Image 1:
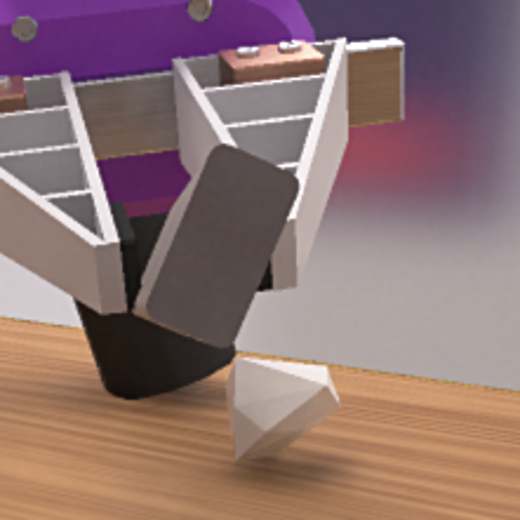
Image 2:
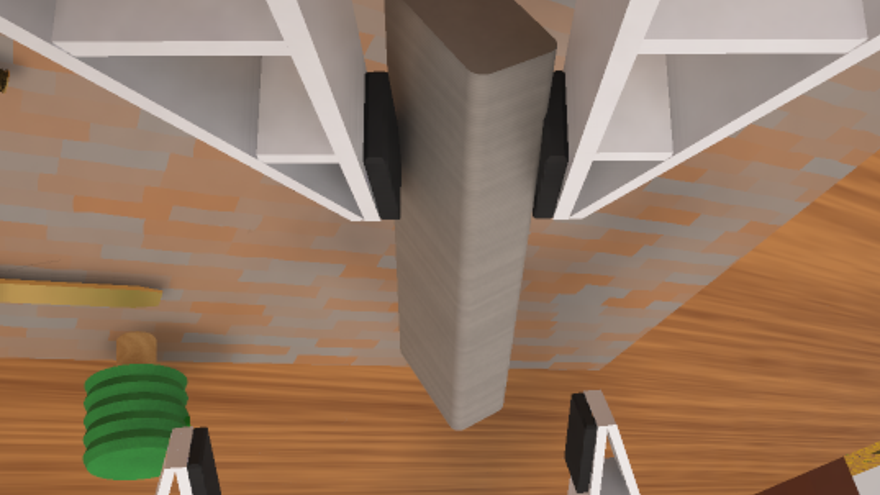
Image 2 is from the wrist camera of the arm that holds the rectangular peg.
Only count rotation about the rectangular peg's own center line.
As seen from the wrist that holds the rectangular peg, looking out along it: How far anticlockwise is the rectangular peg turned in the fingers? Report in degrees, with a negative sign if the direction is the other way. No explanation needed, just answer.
31
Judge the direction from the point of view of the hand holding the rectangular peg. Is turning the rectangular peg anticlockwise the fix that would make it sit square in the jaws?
no
